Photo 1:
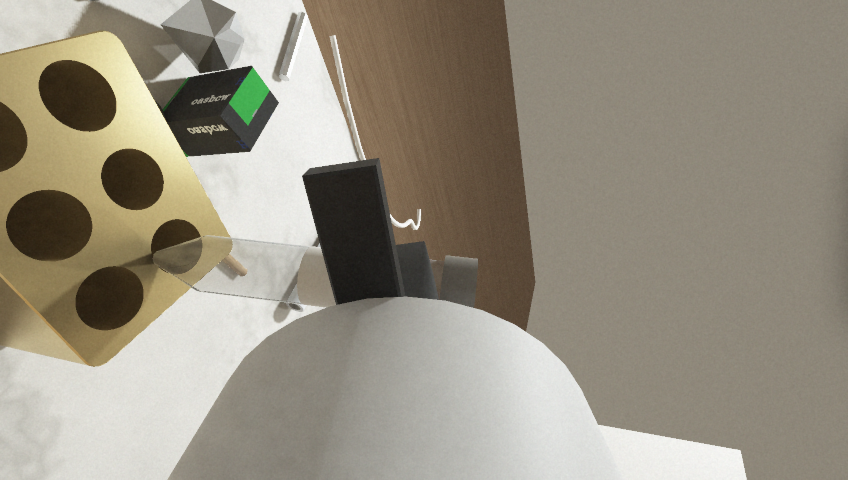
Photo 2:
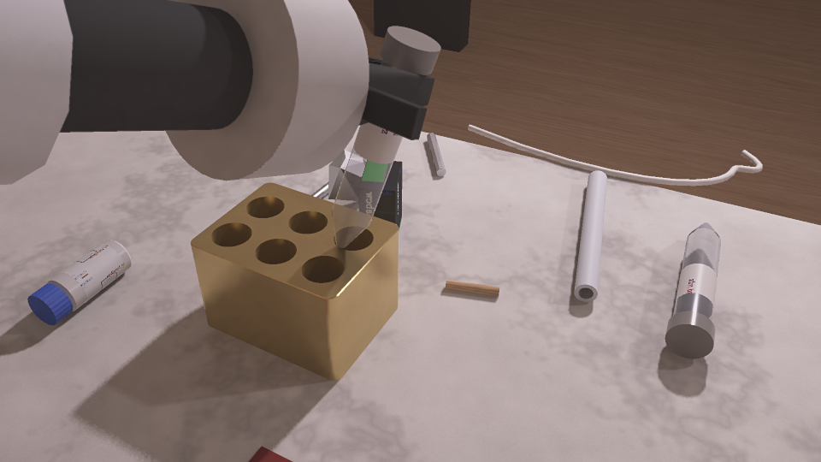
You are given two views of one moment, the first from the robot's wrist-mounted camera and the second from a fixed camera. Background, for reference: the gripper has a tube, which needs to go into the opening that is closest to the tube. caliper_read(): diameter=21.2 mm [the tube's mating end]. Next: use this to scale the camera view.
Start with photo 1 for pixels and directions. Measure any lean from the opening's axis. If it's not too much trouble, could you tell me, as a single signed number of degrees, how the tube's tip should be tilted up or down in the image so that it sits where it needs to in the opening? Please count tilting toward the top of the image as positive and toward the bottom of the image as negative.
-3.5°
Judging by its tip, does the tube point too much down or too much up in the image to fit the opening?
up
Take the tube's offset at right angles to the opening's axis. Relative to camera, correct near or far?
Far
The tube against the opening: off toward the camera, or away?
toward the camera
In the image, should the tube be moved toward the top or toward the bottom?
Top
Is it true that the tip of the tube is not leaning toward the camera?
No
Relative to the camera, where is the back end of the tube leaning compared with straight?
Away from the camera
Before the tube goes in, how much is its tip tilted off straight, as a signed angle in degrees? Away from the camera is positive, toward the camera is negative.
-18.2°
